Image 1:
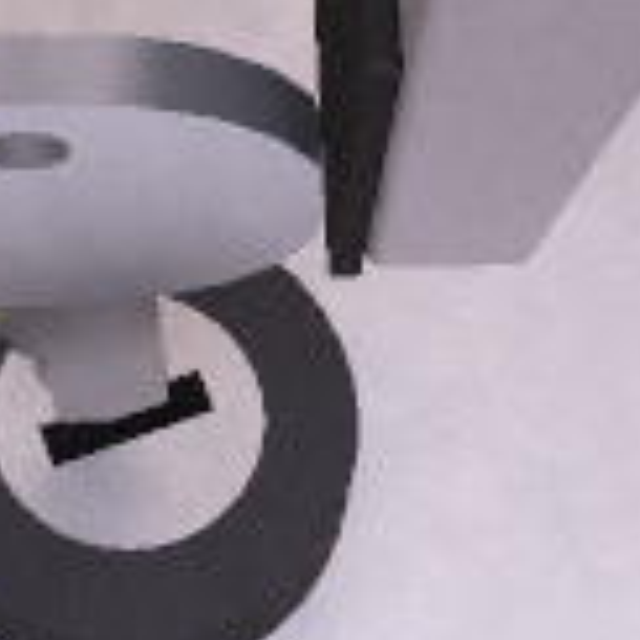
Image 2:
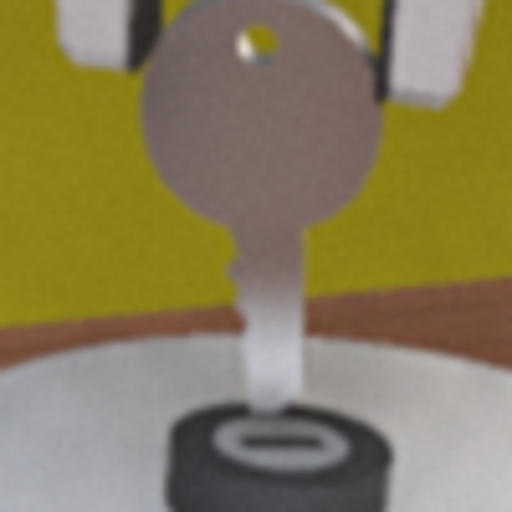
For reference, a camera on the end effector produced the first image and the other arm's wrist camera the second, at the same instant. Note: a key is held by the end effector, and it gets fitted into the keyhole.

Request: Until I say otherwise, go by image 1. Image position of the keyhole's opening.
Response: [126, 418]
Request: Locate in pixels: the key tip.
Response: [87, 403]
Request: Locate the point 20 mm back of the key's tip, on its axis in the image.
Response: [58, 279]
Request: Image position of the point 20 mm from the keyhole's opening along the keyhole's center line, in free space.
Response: [135, 258]
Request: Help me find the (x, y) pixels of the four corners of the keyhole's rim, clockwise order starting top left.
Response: [37, 427], [197, 369], [215, 410], [54, 468]
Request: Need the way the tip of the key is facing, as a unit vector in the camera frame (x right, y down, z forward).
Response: [0.07, 0.29, 0.95]
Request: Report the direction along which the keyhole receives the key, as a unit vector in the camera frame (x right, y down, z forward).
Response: [-0.01, 0.39, 0.92]
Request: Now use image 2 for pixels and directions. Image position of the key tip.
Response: [263, 408]
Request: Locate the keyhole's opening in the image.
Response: [281, 442]
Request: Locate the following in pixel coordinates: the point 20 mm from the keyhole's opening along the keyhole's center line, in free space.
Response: [298, 263]
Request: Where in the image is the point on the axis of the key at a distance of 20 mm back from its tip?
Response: [263, 232]
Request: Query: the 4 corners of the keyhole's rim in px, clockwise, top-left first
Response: [237, 438], [319, 438], [324, 447], [242, 447]
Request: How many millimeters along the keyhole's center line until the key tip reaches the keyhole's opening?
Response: 3.9 mm
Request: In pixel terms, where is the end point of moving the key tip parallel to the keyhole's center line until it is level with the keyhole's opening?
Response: [260, 442]
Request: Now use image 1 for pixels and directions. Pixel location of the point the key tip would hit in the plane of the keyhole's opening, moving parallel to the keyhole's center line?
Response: [86, 431]
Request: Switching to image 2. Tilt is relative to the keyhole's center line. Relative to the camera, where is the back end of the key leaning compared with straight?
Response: Toward the camera
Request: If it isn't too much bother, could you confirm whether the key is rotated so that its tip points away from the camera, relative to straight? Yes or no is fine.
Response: Yes
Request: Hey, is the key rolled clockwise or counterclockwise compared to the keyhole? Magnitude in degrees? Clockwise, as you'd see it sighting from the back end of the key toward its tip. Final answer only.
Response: 20° clockwise
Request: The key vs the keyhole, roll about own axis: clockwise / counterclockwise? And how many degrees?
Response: 20° clockwise
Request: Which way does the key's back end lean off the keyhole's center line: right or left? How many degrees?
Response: 5° left
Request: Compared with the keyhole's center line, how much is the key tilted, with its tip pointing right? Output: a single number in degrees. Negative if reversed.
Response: 5
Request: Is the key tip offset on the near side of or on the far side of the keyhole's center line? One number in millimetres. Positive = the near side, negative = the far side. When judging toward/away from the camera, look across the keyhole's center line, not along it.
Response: 0.4
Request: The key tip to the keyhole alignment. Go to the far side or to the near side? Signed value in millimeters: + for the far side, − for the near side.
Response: 0.4
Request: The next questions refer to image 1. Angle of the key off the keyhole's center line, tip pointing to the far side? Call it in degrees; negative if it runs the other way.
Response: 6
